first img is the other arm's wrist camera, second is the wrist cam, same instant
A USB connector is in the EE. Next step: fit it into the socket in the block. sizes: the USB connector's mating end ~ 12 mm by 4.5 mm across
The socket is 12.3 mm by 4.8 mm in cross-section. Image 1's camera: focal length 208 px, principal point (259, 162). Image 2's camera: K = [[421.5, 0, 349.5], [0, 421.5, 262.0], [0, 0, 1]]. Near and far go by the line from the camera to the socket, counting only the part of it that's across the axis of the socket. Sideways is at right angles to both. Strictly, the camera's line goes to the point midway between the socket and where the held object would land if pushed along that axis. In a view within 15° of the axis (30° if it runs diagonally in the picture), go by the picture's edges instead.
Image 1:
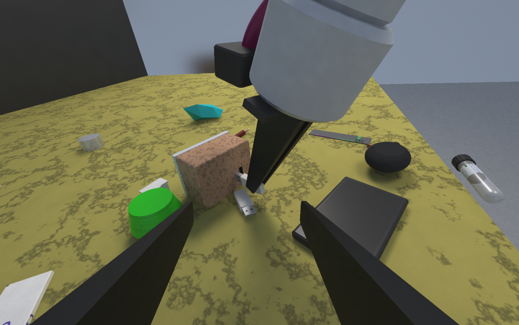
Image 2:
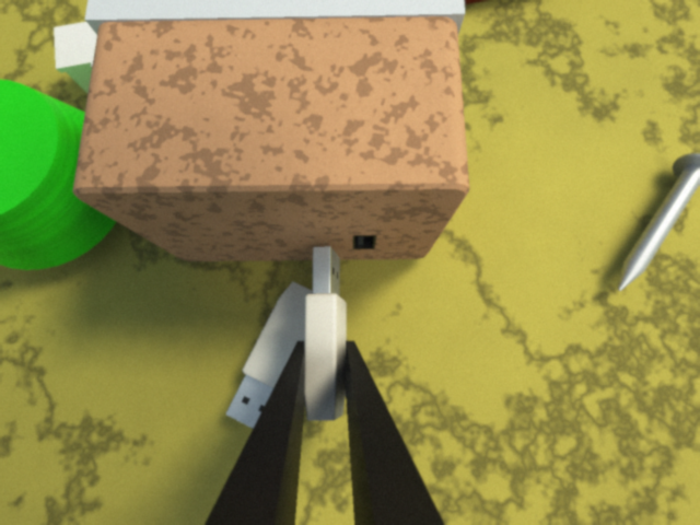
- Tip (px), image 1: (236, 175)
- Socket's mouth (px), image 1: (241, 171)
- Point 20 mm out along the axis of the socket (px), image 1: (252, 177)
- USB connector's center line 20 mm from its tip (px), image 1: (248, 182)
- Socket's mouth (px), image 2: (364, 242)
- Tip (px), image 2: (326, 252)
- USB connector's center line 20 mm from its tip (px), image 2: (326, 329)
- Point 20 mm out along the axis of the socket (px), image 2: (365, 319)
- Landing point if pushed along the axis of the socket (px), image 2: (327, 242)
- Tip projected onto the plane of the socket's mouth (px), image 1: (234, 175)
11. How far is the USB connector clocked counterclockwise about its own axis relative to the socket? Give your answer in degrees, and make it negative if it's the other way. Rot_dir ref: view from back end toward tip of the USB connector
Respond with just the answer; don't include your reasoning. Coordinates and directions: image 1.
9
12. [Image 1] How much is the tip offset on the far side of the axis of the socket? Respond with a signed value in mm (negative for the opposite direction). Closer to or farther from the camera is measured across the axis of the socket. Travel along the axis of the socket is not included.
-7
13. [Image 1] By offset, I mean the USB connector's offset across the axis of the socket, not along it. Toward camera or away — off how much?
7 mm toward the camera.
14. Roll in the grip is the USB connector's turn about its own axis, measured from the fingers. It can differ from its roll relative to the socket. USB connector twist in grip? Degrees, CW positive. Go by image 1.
-13°
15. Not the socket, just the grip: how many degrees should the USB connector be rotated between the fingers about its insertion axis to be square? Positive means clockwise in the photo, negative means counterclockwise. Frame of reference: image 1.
13°
